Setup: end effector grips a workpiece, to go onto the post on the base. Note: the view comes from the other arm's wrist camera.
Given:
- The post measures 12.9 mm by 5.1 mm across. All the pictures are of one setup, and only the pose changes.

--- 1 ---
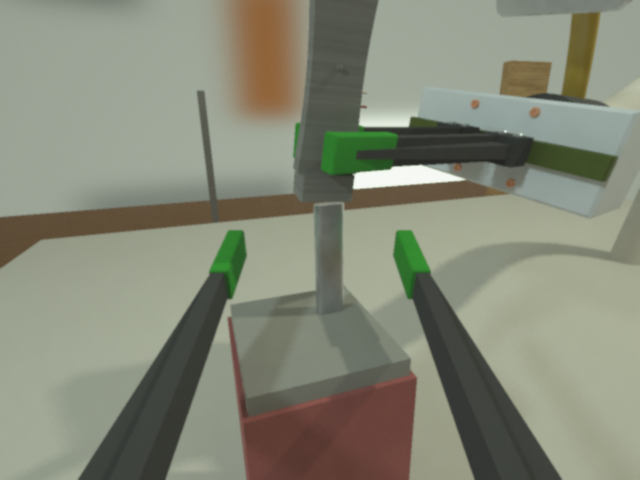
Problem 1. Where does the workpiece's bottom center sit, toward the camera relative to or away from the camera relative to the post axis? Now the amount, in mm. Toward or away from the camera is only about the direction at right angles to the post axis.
2.7 mm toward
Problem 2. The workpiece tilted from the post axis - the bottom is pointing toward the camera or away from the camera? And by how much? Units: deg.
7° away
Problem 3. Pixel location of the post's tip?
(328, 203)
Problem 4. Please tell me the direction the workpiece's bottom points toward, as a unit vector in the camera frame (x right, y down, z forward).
[-0.10, 0.90, 0.42]

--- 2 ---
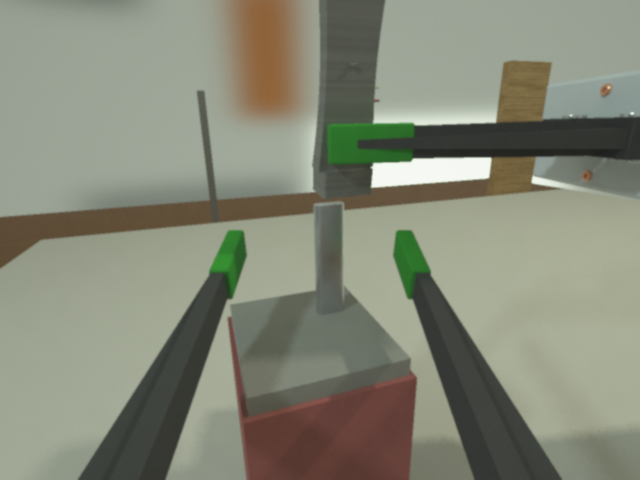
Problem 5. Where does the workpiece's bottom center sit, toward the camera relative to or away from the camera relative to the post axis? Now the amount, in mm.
1.9 mm away
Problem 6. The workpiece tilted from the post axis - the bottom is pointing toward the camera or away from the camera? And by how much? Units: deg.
8° away
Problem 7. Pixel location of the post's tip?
(328, 203)
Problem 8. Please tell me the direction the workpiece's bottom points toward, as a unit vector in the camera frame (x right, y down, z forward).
[-0.03, 0.90, 0.44]
